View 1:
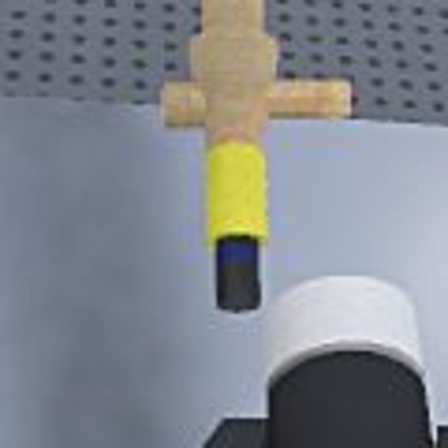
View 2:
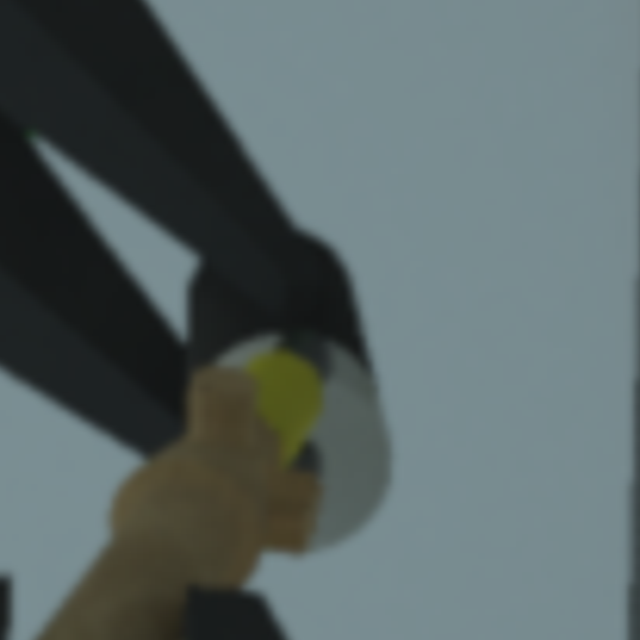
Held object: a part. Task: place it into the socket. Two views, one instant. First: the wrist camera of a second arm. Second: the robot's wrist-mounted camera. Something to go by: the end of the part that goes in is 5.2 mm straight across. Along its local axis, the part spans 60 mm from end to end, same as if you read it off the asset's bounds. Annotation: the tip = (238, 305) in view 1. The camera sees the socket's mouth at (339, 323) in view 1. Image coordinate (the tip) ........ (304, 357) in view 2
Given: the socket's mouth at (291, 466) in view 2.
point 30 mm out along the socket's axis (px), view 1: (321, 134)
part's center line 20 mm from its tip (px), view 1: (235, 147)
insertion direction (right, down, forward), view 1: [0.06, 0.81, -0.58]
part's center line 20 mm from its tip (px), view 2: (237, 455)
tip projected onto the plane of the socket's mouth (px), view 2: (302, 345)
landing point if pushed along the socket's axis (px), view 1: (239, 324)
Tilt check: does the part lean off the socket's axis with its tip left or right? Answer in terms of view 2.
right
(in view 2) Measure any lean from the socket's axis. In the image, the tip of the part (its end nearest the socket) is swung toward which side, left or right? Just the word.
right
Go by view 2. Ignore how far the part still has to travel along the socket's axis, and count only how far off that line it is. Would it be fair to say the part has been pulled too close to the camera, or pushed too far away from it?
pulled
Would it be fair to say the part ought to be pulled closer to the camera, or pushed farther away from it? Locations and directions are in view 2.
pushed
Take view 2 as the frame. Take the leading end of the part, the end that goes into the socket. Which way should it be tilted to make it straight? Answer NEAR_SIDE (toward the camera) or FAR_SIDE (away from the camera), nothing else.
NEAR_SIDE
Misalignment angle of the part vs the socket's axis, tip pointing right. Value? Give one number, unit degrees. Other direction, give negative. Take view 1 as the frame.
-1.7
